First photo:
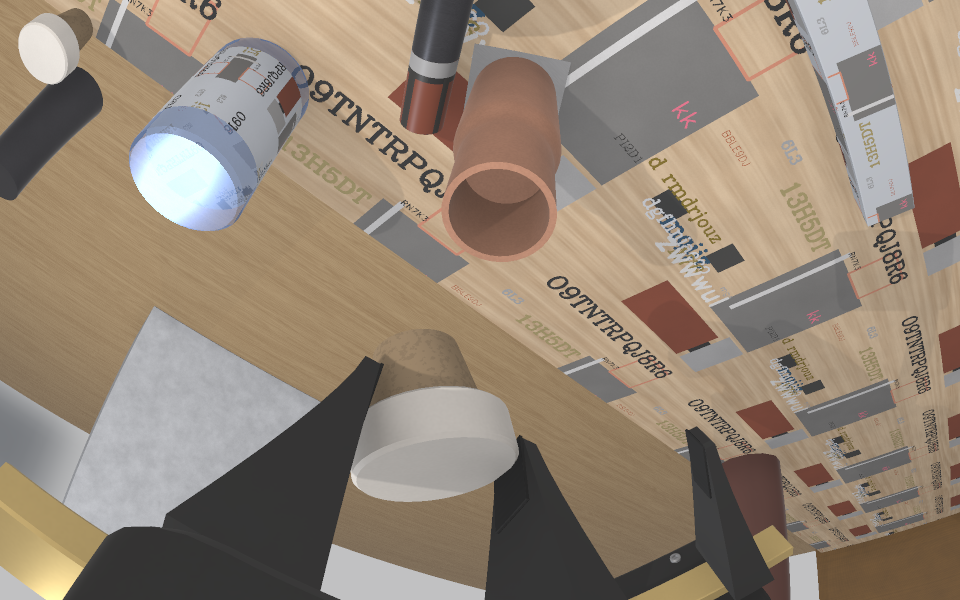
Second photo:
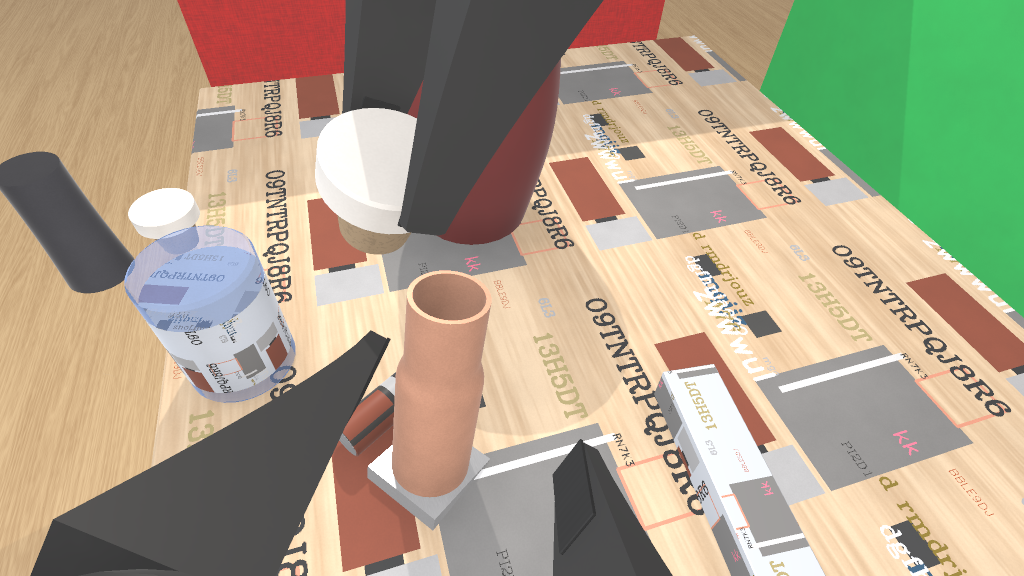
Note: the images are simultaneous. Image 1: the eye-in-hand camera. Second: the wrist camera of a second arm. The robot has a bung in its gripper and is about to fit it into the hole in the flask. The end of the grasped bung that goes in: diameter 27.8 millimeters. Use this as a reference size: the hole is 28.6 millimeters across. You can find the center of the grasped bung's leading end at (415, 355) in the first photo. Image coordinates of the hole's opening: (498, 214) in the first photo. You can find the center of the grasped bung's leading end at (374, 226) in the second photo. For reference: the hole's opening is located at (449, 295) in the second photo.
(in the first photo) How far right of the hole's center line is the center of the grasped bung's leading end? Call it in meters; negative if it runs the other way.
-0.0143
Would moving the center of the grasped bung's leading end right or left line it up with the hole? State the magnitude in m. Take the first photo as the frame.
Right, 0.0143 m
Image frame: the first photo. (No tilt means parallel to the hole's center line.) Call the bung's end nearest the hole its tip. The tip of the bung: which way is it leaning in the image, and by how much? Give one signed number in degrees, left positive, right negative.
19°
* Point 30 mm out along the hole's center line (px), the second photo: (457, 230)
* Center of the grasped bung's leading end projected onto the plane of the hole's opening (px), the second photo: (373, 307)
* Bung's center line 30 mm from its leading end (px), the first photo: (434, 460)
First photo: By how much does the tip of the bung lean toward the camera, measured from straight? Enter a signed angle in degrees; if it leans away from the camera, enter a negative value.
8°
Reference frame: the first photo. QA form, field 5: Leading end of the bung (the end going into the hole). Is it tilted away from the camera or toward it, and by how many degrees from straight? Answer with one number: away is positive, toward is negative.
-8°
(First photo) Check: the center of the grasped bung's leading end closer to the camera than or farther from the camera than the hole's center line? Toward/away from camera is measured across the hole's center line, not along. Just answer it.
Farther
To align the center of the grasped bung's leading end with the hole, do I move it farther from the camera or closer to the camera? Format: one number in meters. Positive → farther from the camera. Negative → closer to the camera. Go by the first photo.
-0.0255
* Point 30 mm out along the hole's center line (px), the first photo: (490, 278)
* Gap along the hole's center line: 0.0351 m
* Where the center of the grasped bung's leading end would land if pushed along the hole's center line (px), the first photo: (436, 274)
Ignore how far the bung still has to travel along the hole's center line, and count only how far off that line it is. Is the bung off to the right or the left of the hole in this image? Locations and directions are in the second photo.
The left
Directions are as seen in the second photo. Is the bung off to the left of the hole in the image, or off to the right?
It's off to the left.
